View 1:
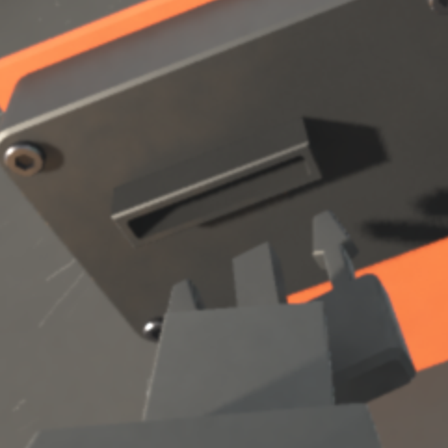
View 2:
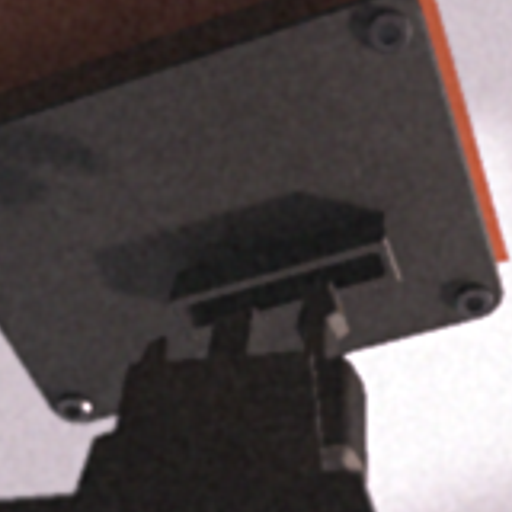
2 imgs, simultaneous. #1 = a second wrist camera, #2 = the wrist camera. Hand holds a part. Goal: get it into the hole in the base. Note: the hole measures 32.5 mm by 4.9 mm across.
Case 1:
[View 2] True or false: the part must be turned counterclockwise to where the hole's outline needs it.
False
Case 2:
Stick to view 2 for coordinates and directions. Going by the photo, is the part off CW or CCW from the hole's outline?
It's off 6° CCW.
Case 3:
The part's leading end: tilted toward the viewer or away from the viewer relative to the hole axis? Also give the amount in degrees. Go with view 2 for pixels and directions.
3° toward
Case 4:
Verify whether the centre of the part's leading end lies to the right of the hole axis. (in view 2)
no
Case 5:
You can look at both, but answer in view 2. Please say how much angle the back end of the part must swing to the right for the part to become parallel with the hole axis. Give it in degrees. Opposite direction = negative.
0
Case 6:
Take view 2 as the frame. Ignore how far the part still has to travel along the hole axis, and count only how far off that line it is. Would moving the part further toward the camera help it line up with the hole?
No
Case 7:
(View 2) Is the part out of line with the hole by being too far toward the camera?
Yes
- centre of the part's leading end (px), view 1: (256, 256)
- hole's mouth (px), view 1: (218, 198)
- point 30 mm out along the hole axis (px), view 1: (228, 333)
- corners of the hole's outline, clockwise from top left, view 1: (124, 221), (302, 154), (312, 175), (138, 240)
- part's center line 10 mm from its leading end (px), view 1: (262, 299)
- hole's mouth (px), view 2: (283, 291)
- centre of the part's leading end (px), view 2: (241, 321)
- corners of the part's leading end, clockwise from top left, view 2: (146, 341), (327, 276), (340, 299), (162, 362)
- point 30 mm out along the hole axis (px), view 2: (269, 429)
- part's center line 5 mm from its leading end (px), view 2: (237, 344)
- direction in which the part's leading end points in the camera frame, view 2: [0.03, -0.51, 0.86]
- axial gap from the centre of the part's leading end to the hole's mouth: 12 mm
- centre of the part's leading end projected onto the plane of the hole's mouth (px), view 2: (249, 274)
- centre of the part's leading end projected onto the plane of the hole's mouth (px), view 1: (250, 209)
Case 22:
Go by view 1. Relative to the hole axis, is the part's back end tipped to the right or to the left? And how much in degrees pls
1° right
